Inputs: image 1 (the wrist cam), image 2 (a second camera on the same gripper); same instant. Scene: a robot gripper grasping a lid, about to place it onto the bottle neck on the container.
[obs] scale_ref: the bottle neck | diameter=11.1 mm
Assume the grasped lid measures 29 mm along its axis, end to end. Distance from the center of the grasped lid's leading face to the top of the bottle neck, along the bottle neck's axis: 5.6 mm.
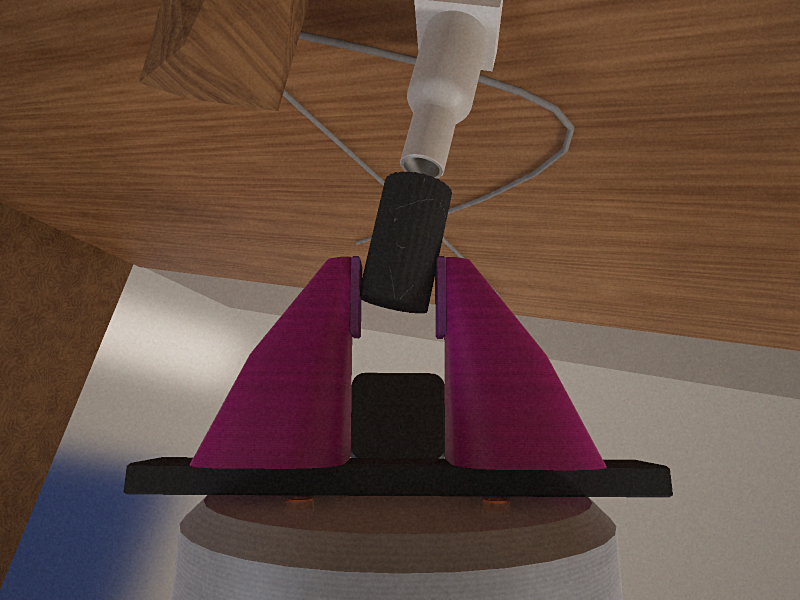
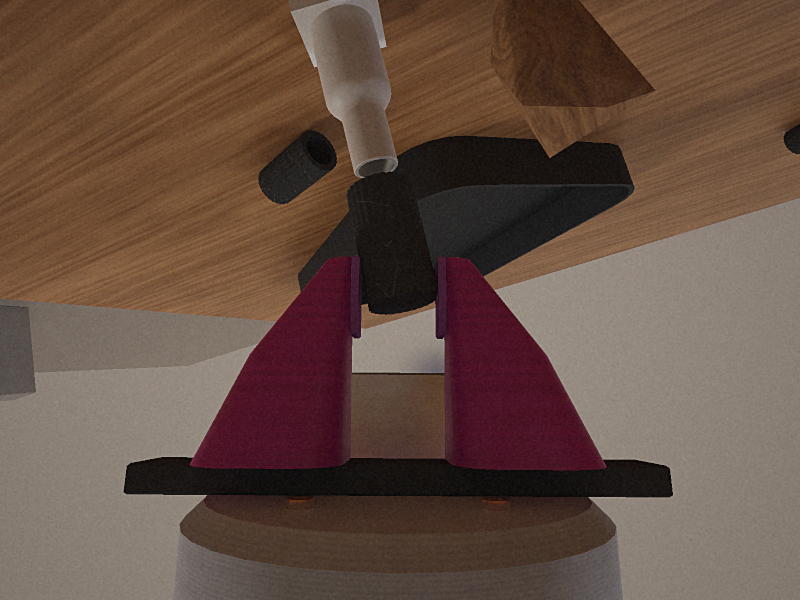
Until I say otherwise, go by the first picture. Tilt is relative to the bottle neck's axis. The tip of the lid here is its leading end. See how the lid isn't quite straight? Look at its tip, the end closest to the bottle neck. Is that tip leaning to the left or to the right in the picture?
Left
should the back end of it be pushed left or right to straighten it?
left
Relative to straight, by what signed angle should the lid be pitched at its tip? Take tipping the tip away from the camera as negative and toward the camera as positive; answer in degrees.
-5°
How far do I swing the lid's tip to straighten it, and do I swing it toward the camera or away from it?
5°, away from the camera
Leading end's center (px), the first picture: (418, 187)
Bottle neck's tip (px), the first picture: (421, 168)
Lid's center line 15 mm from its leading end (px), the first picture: (405, 245)
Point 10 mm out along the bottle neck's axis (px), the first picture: (412, 204)
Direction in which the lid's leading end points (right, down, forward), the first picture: [0.21, -0.96, 0.17]
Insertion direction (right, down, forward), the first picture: [0.24, -0.94, 0.26]
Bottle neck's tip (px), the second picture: (376, 168)
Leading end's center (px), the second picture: (379, 190)
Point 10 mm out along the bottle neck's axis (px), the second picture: (385, 205)
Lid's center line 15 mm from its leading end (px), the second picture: (391, 246)
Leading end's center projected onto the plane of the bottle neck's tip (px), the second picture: (374, 170)
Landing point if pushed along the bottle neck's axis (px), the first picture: (423, 167)
